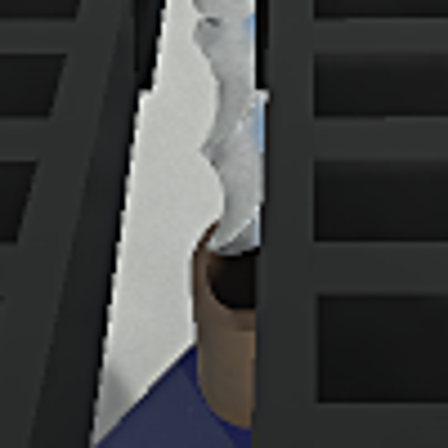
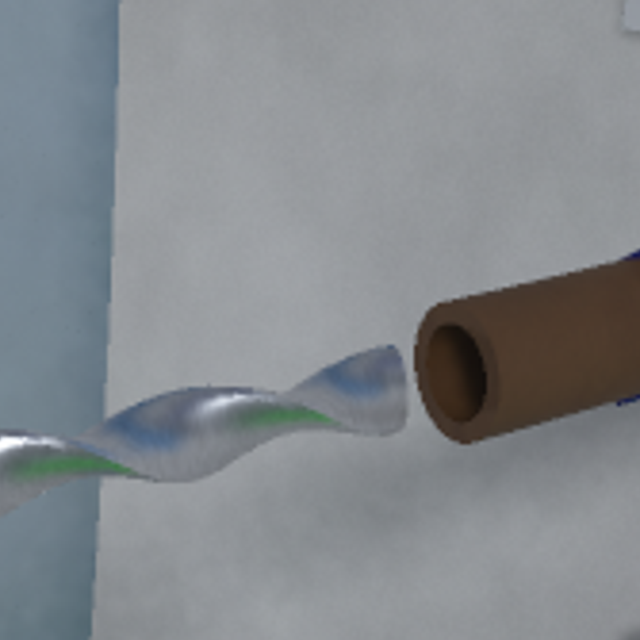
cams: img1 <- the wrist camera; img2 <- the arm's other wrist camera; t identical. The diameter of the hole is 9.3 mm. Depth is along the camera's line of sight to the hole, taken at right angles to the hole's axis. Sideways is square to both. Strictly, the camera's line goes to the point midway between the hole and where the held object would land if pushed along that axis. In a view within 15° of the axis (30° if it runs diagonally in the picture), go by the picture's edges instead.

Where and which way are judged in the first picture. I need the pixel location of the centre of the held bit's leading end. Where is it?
(240, 235)
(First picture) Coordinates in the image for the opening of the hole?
(245, 268)
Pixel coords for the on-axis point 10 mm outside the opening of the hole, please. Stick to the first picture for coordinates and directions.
(243, 222)
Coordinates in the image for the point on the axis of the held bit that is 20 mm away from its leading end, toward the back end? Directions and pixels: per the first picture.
(235, 135)
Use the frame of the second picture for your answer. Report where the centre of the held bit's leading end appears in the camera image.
(396, 388)
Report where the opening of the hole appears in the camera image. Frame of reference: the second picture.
(455, 373)
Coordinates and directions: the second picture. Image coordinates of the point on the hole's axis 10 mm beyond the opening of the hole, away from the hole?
(365, 395)
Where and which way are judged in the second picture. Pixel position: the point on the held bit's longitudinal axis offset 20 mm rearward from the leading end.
(201, 432)
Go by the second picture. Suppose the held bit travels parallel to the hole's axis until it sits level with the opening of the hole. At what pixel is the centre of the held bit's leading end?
(451, 374)
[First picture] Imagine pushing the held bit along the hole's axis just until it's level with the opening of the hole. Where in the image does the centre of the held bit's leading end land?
(242, 263)
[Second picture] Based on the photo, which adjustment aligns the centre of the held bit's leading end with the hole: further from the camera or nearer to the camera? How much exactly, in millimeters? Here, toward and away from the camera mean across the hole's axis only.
0.7 mm nearer
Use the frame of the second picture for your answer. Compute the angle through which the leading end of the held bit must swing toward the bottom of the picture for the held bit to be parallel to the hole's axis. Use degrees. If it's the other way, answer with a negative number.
0
